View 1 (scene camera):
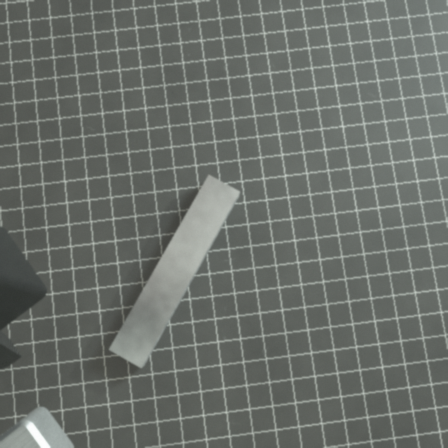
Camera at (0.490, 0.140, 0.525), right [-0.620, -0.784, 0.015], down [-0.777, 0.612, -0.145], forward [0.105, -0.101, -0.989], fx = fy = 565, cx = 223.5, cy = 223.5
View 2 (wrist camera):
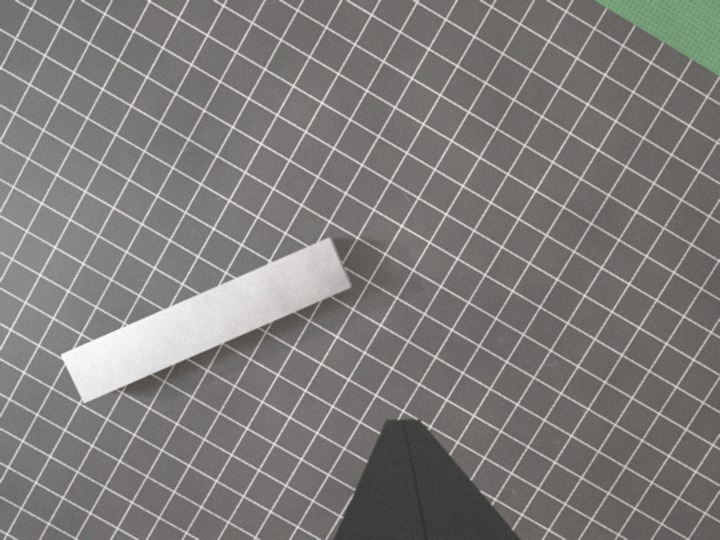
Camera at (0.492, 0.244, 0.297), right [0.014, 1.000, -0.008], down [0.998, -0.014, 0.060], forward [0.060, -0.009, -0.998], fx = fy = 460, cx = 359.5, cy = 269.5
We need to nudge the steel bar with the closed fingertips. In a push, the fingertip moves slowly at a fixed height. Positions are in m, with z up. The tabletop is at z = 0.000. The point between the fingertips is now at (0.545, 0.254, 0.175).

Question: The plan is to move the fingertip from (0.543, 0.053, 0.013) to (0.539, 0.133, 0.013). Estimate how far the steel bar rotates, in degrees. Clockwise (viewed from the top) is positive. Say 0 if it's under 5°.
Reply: -15
